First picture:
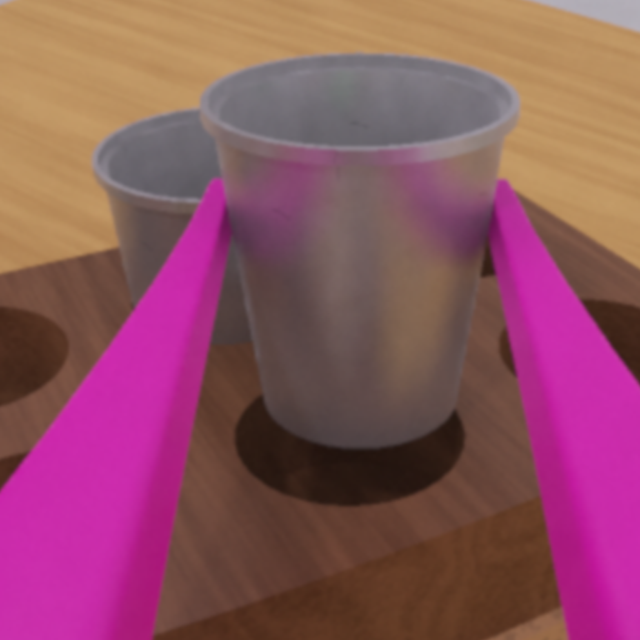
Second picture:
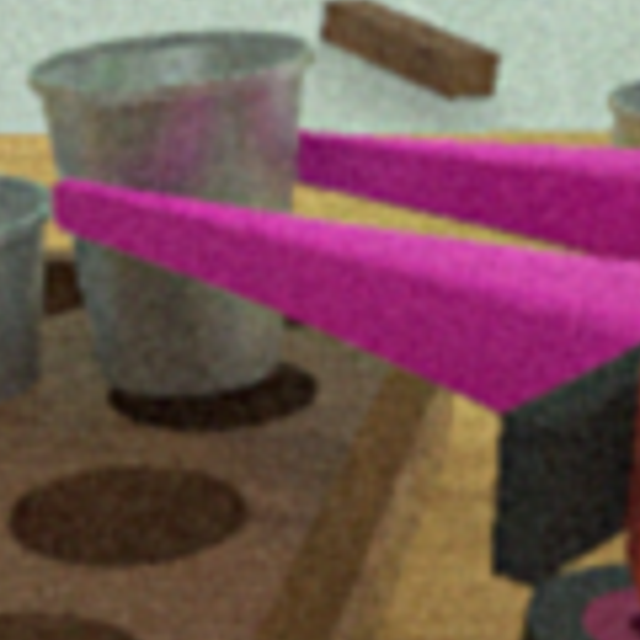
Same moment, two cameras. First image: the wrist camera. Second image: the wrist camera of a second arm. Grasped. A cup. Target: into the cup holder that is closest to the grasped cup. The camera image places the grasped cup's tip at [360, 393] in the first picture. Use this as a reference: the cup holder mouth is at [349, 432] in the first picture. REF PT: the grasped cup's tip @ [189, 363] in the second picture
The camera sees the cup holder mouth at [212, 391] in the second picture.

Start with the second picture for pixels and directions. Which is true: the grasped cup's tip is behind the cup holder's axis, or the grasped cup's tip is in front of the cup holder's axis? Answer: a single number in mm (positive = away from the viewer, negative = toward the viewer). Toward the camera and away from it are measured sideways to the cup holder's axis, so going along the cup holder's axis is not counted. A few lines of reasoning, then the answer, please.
The second picture: leading end at [189, 363], cup holder at [212, 391]
The first picture: leading end at [360, 393], cup holder at [349, 432]
Let g be the gap along the axis, d the offset away from the second picture's camera, and s the offset to the right in the second picture
s ≈ -3.4 mm
In the second picture it looks 4.5 mm out along the axis: 0.94 g + 0.35 d = 4.5
In the first picture it looks 1.7 mm across the axis (right is positive): 0.73 d + 0.69 s = 1.7
Solving: g = 2.7 mm, d = 5.5 mm
Answer: +5.5
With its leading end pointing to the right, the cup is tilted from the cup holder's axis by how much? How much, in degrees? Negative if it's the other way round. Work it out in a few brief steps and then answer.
Leading end at [189, 363]
30 mm back along its center line: [177, 174]
If it were straight, that would be at [182, 174]
The difference has a component of 5.3 px to the left
At about 6.53 px/mm, that's 5.3 / 6.53 = 0.8 mm
Its back end leans asin(0.8 / 30) = 2° that way, so its leading end points to the right
Answer: +2
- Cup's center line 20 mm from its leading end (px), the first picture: [360, 275]
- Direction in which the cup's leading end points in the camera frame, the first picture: [0.00, 0.92, 0.38]
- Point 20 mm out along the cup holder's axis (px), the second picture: [208, 267]
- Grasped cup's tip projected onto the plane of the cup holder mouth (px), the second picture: [190, 380]
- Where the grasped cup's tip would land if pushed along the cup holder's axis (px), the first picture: [360, 408]
